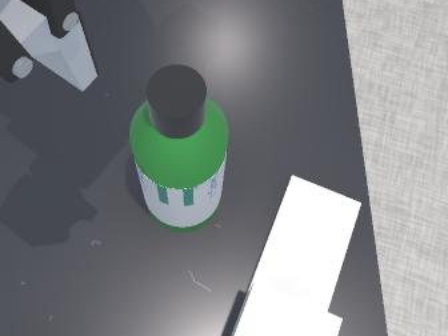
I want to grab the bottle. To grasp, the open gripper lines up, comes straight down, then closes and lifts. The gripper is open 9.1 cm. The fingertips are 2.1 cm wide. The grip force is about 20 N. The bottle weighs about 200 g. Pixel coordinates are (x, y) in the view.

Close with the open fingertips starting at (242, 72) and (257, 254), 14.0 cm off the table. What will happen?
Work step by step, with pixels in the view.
Way in: clear.
Between the pads: nothing. They close 0.9 cm to the side of it.
Answer: The fingers miss it, and close on air.
